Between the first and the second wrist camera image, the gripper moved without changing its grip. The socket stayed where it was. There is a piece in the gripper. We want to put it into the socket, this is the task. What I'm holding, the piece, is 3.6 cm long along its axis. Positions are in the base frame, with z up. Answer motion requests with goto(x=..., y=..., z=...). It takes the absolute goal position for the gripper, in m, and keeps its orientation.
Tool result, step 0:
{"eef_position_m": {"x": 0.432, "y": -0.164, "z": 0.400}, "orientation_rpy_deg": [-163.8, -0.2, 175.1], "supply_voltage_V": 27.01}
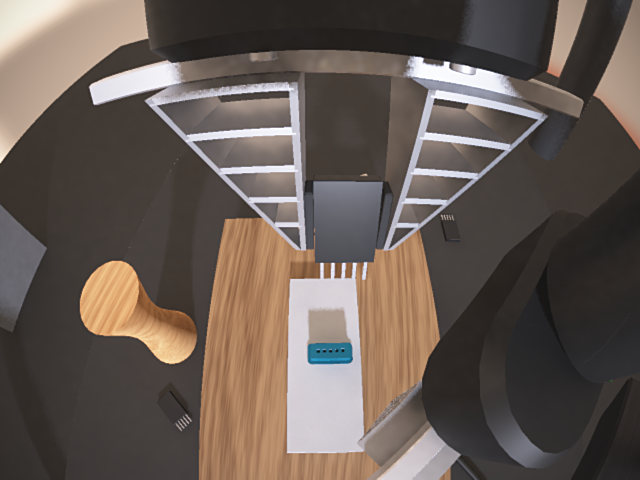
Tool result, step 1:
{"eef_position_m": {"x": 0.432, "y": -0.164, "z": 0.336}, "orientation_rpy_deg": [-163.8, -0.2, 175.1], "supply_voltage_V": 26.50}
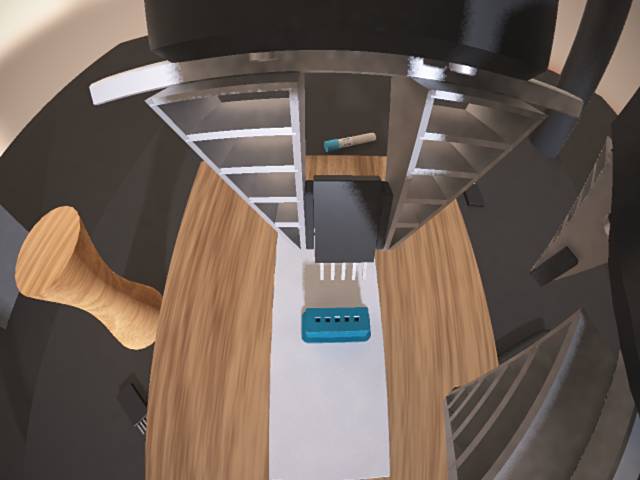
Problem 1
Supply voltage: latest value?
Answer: 26.50 V

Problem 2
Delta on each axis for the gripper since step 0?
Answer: {"x": 0.000, "y": 0.000, "z": -0.064}

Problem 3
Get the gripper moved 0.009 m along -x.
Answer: goto(x=0.423, y=-0.164, z=0.336)
